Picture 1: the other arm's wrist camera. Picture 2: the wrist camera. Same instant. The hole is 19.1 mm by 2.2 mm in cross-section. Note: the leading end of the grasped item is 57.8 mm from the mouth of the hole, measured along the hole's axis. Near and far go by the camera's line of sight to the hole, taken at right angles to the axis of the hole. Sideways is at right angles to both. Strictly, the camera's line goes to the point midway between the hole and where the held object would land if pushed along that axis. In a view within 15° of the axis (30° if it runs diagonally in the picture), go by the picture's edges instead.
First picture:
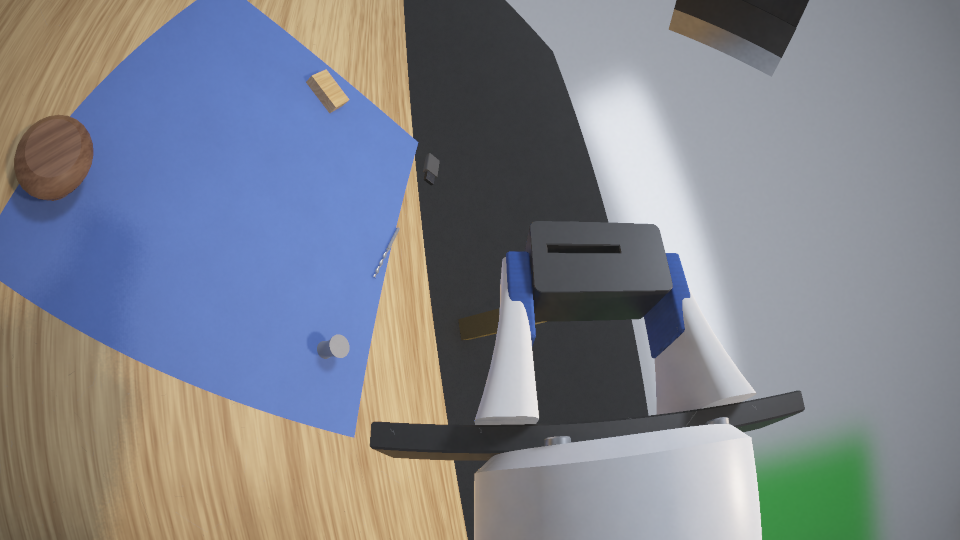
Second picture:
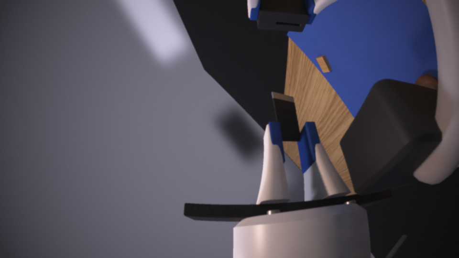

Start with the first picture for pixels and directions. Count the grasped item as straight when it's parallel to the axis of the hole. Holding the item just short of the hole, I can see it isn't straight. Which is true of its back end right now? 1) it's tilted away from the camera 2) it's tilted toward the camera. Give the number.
2
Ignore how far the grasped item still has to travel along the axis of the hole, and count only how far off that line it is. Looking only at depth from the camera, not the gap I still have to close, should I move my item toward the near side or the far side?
Toward the near side.
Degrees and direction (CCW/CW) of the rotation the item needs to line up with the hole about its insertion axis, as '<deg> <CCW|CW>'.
30 CCW
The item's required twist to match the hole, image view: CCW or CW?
CCW
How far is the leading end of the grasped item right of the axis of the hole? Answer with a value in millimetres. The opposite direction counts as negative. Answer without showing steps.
7.9
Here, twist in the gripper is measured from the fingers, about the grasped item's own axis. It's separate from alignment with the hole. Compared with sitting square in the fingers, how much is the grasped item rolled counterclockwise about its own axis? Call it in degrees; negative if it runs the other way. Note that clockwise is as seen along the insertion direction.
-30
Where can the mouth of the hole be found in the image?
(584, 248)
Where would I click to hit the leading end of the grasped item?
(721, 50)
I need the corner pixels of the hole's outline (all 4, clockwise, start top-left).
(547, 244), (619, 245), (620, 252), (547, 252)
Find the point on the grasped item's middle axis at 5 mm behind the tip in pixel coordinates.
(731, 25)
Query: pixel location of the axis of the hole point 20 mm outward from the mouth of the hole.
(605, 201)
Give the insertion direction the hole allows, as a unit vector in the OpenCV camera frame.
[0.00, 0.45, 0.89]
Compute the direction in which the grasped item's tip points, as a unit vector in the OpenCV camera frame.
[0.08, 0.40, 0.91]
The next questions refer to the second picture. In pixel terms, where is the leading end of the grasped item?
(282, 94)
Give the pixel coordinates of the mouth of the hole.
(288, 24)
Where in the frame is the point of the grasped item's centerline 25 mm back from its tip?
(289, 133)
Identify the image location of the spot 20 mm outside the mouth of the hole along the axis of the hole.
(292, 44)
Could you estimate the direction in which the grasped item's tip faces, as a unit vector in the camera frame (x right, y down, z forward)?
[-0.08, -0.96, 0.27]
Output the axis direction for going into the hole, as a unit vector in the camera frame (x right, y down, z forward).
[0.00, -0.98, 0.21]
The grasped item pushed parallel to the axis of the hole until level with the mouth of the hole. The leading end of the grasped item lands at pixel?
(273, 25)
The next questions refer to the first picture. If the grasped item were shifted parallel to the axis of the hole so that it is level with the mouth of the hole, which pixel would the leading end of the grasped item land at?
(623, 239)
